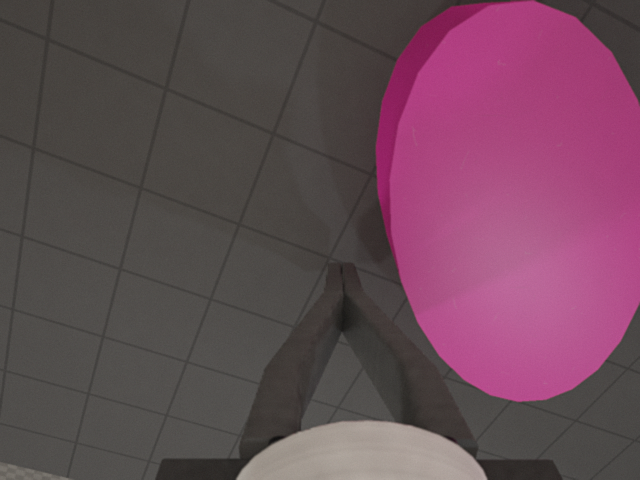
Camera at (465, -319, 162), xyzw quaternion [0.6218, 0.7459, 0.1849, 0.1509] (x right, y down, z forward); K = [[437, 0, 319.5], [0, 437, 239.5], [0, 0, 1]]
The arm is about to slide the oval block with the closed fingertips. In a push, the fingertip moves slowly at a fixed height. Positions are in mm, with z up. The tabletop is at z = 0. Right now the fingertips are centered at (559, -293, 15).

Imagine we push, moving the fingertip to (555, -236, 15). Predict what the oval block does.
It slides, and turns counterclockwise by about 30° (seen from above).
